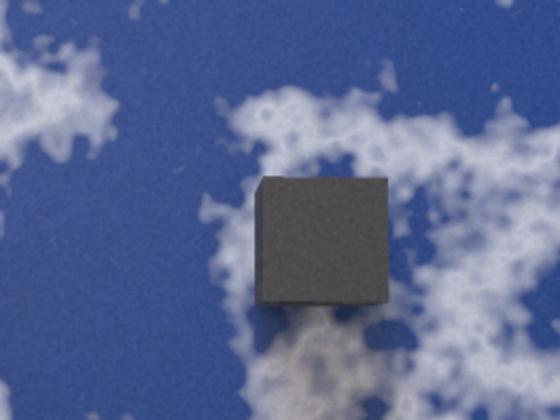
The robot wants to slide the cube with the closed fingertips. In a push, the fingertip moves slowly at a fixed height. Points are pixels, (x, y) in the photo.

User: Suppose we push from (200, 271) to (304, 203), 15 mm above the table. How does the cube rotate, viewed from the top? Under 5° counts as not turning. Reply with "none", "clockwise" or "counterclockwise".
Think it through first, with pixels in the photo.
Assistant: In the photo, it goes mostly right.
The center of mass is at (318, 244).
The push's line passes above the center of mass.
Pushing right, above the center of mass, turns it clockwise.
Answer: clockwise
